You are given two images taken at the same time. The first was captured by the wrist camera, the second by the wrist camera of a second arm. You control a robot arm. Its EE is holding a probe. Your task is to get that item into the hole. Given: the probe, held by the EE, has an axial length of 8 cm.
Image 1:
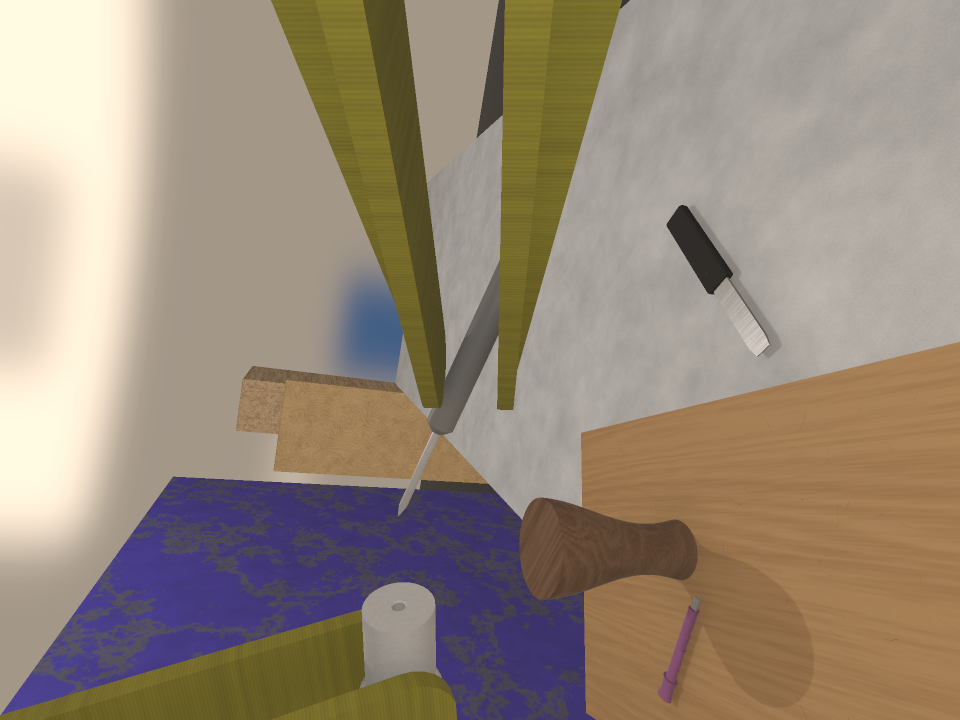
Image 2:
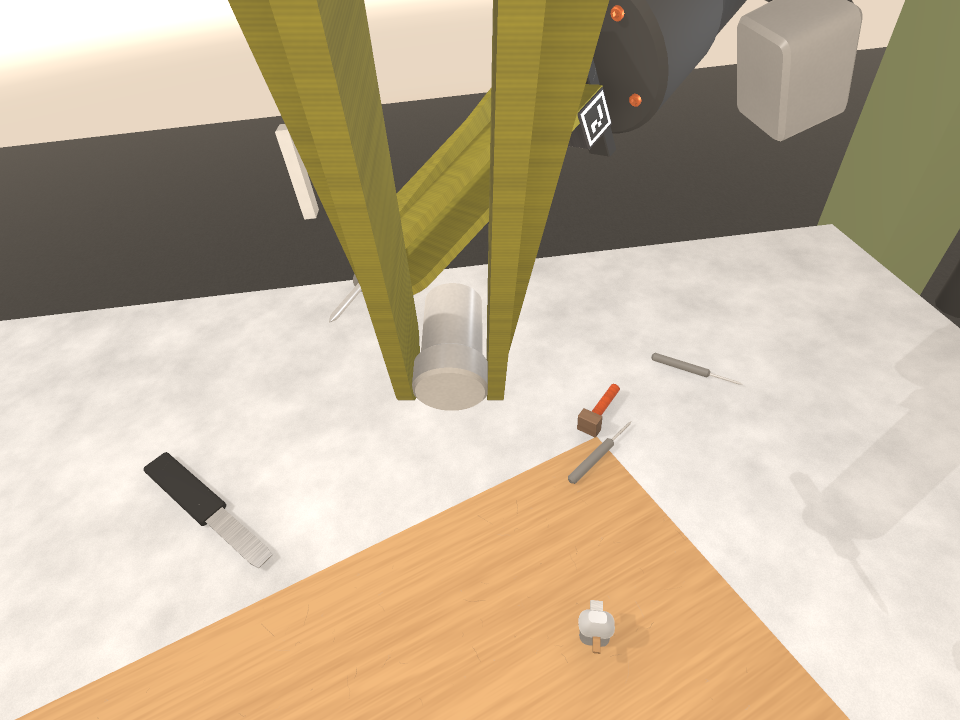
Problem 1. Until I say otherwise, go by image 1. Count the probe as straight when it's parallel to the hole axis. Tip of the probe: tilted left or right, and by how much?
Left by 24°
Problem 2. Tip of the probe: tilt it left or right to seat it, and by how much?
Right by 24°
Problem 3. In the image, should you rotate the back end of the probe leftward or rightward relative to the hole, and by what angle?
Leftward, 24°
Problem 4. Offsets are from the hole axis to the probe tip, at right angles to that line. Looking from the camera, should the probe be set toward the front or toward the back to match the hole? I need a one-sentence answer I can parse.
It should be set toward the front.
